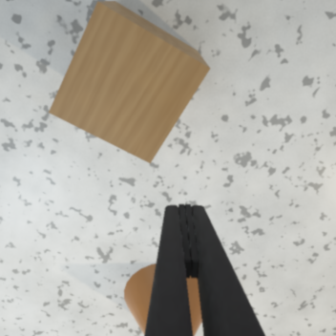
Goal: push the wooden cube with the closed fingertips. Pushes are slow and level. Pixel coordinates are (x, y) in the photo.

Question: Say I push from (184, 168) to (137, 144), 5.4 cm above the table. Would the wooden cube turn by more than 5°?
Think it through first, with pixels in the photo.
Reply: In the photo, it goes mostly left.
The center of mass is at (131, 77). Projected to the push's height, it's at (127, 88).
The push's line passes below the center of mass.
Pushing left, below the center of mass, turns it clockwise.
Answer: Yes.
